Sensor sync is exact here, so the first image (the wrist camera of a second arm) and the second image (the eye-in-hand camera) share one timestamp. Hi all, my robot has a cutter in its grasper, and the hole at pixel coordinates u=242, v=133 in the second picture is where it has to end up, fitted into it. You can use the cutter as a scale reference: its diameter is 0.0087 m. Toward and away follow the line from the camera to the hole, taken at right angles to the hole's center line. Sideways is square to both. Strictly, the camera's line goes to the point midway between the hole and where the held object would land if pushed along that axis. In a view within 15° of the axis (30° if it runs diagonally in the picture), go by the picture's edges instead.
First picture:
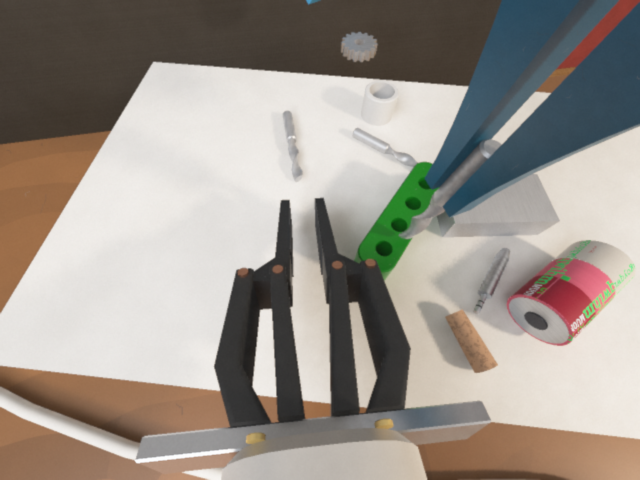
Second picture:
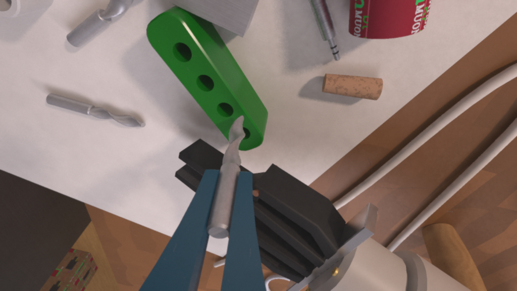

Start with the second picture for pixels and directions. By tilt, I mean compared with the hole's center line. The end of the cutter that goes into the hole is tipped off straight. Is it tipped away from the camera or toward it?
away
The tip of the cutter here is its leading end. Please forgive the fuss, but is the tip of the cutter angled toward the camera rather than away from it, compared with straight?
No
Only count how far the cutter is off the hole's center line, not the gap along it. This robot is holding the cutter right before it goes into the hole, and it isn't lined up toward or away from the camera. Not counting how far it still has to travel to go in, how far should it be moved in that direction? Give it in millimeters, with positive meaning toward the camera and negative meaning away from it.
-12.4 mm
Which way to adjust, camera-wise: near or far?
Far.
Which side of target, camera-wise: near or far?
Near.
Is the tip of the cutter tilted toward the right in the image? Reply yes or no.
no
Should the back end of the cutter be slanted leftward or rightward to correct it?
It should be slanted leftward.
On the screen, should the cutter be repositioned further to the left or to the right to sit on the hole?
It should be repositioned further to the right.
